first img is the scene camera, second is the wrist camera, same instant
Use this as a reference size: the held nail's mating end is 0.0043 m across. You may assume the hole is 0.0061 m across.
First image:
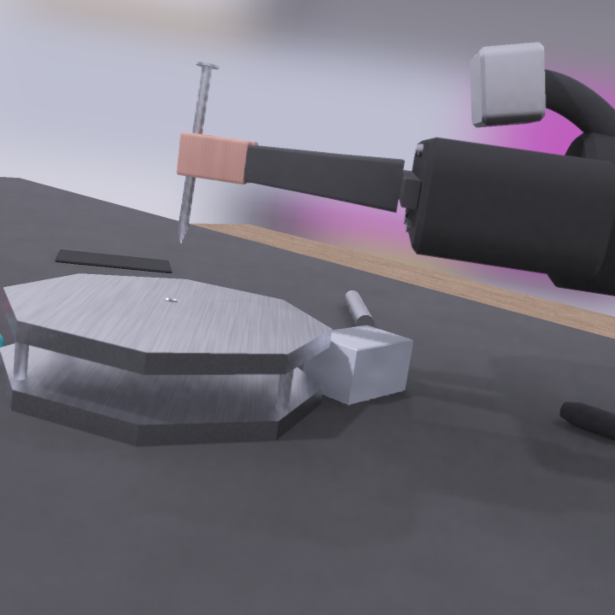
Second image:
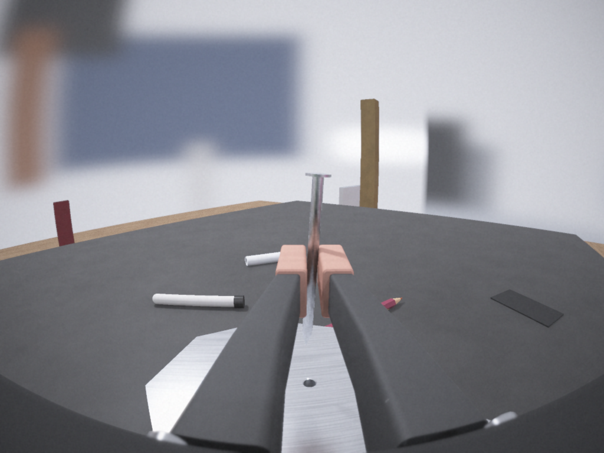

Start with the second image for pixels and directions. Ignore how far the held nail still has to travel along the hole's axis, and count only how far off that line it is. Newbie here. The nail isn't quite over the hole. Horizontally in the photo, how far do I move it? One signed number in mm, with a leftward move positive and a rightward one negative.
-2 mm
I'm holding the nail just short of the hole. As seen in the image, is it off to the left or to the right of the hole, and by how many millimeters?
To the left, 2 mm
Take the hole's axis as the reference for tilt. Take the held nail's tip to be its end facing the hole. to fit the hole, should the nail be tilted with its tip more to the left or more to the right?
right
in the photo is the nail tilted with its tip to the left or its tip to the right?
left
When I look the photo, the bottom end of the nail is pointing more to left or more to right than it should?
left
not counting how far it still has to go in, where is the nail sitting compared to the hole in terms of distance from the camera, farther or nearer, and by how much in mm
nearer, 2 mm
